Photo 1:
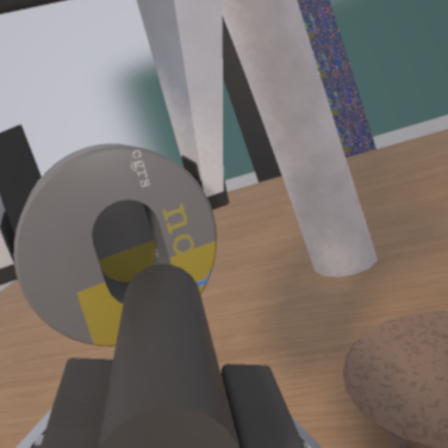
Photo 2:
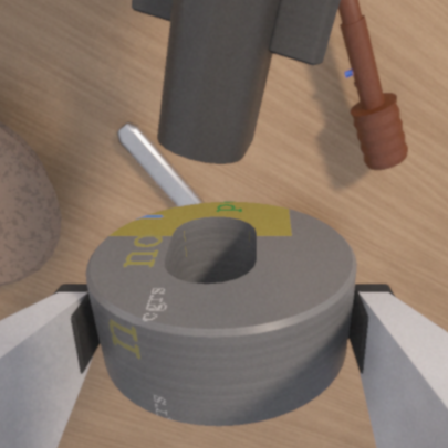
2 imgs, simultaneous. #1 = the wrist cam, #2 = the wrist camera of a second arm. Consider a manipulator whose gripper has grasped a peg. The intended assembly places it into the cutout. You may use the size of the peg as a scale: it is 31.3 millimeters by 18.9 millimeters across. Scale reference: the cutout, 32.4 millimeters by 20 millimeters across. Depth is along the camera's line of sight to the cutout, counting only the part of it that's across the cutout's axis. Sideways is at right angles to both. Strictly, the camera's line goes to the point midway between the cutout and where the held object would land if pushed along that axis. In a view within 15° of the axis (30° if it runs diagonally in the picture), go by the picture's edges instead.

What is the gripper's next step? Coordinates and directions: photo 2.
Tilt the peg's back end 12.9° left and 3.9° away from the camera, pivoting on its tip. Twist it 8.7° counterclockwise, as seen from its back end. Shift the peg 12.9 mm toward the camera. Then guide it straight in.
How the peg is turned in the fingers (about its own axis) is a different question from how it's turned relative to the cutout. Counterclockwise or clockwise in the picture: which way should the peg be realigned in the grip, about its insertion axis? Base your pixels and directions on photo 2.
clockwise
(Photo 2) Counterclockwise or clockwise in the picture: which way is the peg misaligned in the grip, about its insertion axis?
counterclockwise
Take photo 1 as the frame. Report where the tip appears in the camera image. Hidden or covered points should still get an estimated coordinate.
(166, 325)
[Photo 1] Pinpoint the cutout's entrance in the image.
(132, 253)
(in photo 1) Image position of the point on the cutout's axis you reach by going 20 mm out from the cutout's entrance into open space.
(147, 277)
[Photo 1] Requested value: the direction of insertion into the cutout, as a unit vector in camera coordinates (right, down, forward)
[-0.25, -0.07, 0.96]
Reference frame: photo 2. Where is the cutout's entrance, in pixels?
(212, 246)
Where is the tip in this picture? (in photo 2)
(208, 137)
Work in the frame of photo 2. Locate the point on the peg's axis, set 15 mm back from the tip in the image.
(220, 67)
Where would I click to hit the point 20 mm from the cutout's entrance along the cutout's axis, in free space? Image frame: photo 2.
(207, 159)
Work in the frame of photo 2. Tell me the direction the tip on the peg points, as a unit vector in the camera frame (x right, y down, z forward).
[-0.23, 0.79, 0.57]
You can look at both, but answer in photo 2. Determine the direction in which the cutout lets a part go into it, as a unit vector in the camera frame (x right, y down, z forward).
[0.00, 0.83, 0.55]
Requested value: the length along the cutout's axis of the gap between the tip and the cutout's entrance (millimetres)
21.0
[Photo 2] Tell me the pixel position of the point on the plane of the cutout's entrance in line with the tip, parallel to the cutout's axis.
(213, 222)
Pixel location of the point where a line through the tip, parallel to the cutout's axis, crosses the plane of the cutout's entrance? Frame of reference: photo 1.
(148, 292)
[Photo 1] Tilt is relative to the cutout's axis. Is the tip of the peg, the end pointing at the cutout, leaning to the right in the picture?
Yes
